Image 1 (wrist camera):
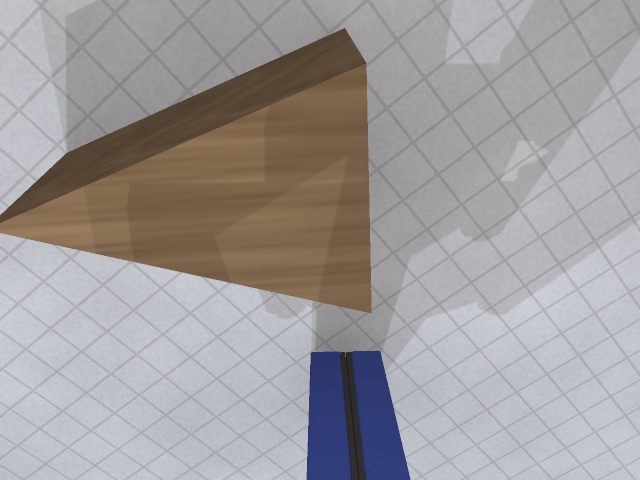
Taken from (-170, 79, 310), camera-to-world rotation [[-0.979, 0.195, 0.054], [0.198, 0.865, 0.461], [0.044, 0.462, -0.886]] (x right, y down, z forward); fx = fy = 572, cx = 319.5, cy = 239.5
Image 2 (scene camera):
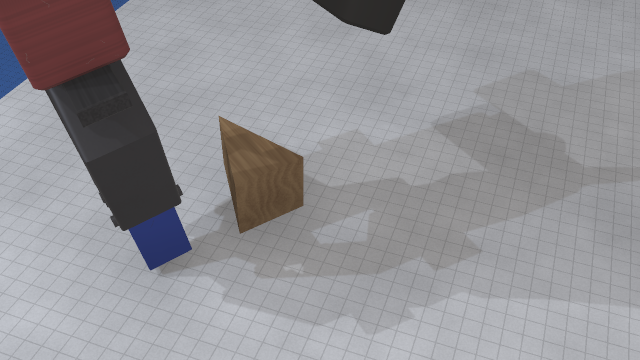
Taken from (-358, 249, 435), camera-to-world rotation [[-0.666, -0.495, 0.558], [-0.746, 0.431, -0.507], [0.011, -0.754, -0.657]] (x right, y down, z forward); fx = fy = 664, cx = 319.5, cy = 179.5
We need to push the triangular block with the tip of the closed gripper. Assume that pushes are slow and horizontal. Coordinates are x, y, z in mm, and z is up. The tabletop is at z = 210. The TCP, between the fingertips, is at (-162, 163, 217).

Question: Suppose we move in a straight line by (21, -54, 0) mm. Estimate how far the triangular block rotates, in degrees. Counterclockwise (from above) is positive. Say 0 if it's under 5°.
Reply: -20
